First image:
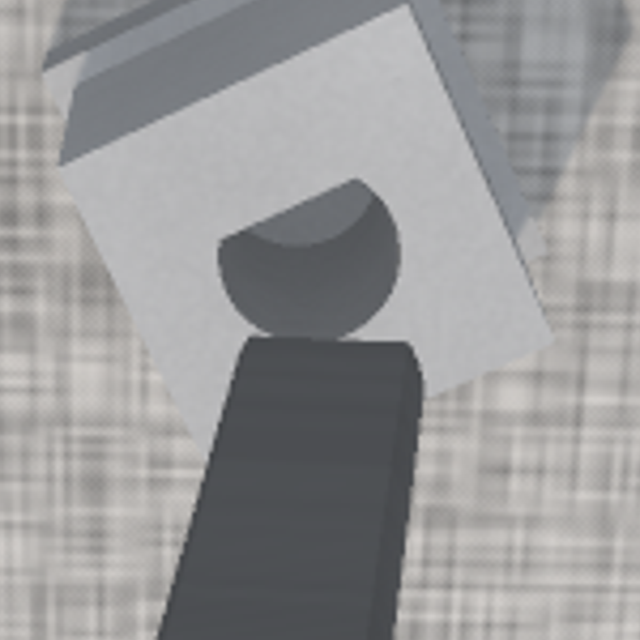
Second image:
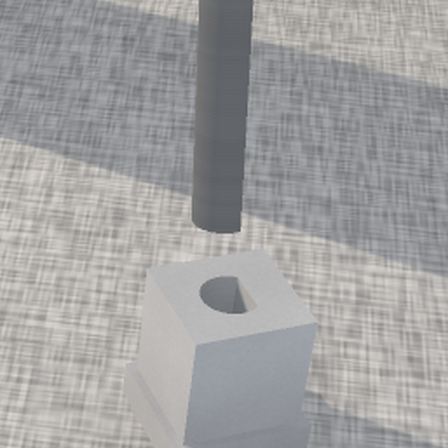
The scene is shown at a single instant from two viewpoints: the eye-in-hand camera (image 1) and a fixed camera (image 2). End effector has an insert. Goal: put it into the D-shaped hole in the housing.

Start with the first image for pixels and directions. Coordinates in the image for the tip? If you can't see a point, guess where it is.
[327, 390]
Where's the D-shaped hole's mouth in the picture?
[309, 256]
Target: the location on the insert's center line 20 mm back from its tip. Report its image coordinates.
[300, 521]
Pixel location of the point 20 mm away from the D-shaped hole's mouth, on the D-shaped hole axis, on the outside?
[320, 342]
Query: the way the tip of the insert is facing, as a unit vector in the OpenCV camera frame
[0.13, -0.46, 0.88]
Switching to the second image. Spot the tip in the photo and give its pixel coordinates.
[223, 219]
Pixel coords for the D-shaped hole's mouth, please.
[230, 294]
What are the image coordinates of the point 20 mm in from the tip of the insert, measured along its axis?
[227, 124]
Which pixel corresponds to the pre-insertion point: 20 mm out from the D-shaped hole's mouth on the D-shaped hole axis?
[242, 213]
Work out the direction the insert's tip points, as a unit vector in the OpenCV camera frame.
[0.02, 0.82, 0.57]
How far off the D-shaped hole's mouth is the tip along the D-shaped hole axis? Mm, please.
18.6 mm
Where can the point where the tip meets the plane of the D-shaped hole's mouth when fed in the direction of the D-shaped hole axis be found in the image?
[212, 294]
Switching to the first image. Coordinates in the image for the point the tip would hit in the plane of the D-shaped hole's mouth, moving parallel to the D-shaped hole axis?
[317, 306]
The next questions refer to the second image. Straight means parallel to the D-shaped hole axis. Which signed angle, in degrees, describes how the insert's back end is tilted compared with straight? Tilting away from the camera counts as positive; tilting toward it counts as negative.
+7°
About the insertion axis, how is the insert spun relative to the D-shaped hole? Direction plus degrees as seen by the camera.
CW 25°
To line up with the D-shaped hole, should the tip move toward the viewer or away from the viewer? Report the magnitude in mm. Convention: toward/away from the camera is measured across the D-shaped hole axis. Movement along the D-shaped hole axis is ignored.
0.8 mm away
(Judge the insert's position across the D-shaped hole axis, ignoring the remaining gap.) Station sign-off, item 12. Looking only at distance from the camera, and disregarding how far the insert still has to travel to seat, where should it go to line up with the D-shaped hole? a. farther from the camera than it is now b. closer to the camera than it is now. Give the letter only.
a
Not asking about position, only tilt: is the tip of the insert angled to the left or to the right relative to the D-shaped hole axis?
Right
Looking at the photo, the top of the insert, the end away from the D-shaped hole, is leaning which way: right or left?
left
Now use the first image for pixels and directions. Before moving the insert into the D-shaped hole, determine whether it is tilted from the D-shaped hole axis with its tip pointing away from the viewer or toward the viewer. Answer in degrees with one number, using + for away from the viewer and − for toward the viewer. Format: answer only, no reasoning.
-3
